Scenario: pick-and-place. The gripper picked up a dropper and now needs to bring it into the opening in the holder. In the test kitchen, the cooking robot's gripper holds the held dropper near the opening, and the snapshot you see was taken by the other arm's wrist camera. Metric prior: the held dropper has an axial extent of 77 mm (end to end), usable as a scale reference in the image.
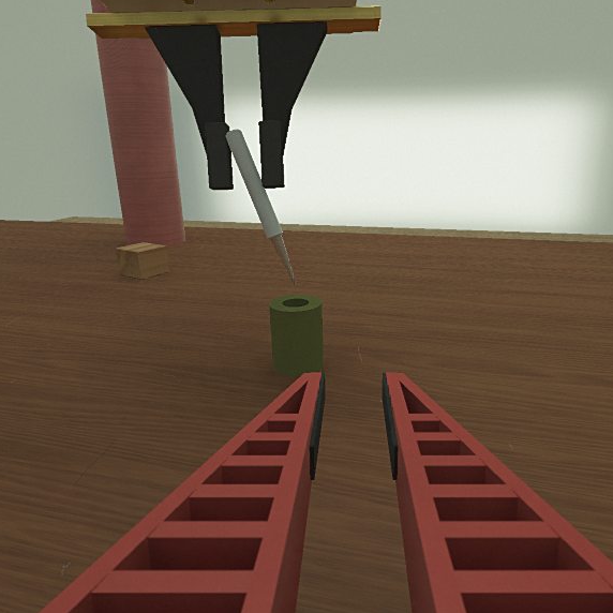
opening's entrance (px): [295, 302]
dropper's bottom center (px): [295, 284]
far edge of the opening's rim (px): [295, 298]
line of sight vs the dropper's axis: 83 degrees
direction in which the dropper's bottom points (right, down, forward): [0.36, 0.92, 0.18]
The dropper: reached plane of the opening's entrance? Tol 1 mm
no
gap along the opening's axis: 9 mm
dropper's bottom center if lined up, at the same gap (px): [294, 286]
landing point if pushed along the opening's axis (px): [296, 301]
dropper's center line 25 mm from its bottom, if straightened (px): [293, 234]
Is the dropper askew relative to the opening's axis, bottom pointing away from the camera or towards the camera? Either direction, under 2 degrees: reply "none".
towards
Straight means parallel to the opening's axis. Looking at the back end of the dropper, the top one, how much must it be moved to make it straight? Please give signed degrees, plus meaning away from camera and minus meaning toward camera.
-9°
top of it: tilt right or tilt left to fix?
right
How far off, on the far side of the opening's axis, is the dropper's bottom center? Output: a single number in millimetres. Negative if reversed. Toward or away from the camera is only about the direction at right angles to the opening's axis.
2
